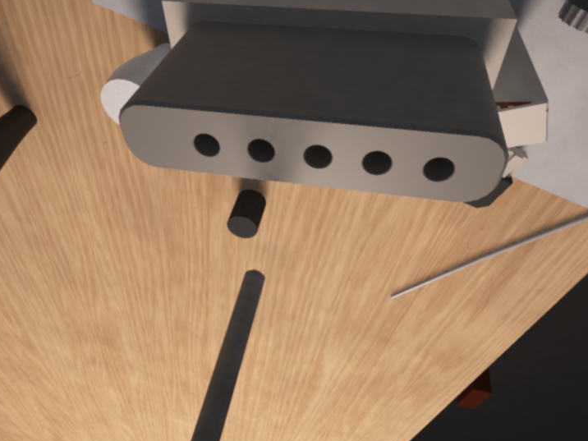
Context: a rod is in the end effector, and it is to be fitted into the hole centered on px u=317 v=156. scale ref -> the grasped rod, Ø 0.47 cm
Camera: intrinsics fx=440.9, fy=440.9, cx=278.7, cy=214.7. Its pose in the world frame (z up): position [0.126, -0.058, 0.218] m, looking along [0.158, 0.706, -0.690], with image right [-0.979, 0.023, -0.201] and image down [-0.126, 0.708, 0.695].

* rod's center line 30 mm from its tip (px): (215, 408)

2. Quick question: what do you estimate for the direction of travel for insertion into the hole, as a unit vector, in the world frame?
[0.00, 0.00, -1.00]

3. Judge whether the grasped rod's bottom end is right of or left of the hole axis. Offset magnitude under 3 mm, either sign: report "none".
left

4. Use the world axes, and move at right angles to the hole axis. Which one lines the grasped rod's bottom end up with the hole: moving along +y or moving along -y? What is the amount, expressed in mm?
-y, 25 mm
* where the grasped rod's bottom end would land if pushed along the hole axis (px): (267, 236)

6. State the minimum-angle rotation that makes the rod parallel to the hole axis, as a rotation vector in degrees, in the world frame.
[0, 0, 0]

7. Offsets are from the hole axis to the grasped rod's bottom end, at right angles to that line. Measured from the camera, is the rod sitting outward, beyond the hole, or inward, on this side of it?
Outward

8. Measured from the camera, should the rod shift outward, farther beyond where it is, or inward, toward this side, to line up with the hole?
Inward

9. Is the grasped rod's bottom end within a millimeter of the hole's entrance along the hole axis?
no
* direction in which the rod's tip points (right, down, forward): [0.20, -0.69, 0.69]
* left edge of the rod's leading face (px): (249, 272)
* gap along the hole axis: 12 mm
